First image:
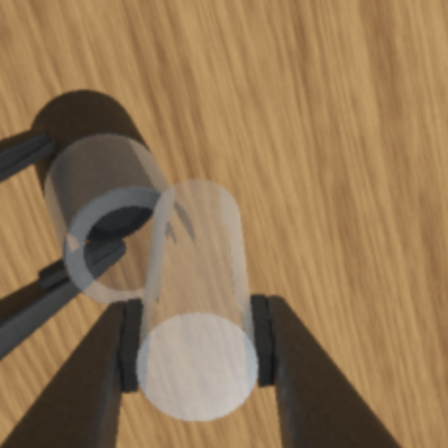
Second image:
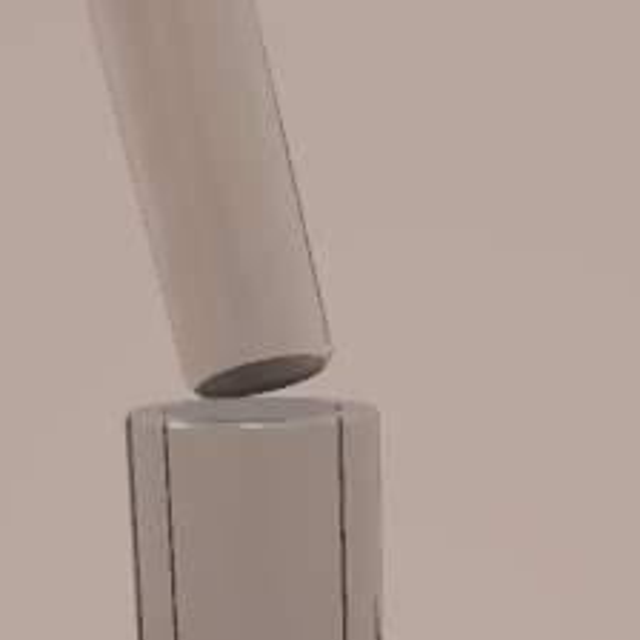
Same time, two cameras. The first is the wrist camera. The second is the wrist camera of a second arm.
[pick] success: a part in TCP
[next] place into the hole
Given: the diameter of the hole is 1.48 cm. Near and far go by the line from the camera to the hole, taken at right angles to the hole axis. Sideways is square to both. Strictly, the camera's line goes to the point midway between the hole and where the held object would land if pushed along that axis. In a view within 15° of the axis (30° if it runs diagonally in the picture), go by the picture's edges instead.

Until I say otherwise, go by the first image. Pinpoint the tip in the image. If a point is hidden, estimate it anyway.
(196, 218)
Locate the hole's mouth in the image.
(130, 249)
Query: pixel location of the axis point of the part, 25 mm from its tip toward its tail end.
(197, 277)
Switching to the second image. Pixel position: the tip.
(262, 376)
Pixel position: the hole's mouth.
(252, 409)
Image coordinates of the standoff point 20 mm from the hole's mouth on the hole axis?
(242, 154)
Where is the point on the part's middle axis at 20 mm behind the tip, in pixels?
(206, 146)
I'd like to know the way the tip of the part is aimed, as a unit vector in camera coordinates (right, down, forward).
[0.19, 0.88, 0.43]
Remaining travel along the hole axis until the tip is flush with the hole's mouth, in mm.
1.7 mm
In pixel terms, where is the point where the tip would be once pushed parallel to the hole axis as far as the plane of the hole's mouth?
(262, 395)
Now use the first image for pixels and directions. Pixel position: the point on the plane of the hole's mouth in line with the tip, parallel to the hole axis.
(194, 214)
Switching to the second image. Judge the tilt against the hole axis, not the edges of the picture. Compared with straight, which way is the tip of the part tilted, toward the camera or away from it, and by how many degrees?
Away from the camera, 9°
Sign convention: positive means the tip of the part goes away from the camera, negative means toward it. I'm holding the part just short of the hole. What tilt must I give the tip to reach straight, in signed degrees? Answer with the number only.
-9
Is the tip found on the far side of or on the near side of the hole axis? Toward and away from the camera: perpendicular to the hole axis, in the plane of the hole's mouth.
far side
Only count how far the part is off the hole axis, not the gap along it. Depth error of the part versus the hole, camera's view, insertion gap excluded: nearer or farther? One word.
farther
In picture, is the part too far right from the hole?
Yes
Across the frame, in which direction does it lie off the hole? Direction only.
right
